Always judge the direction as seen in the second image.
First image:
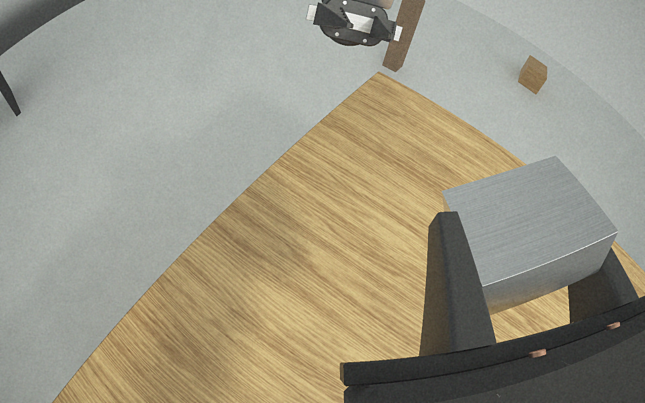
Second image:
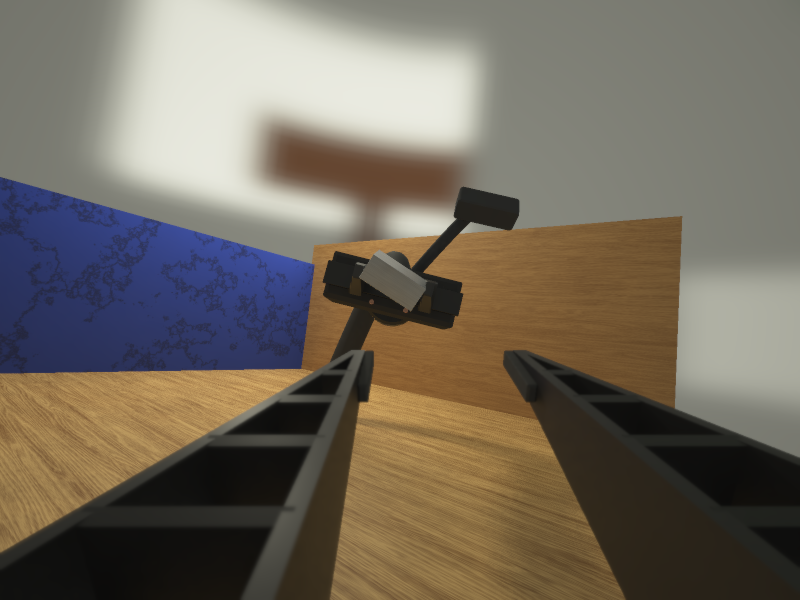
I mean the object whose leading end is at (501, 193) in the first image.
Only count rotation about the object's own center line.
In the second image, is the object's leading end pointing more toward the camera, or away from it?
toward

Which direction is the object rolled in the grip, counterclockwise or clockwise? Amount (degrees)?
clockwise, 20°
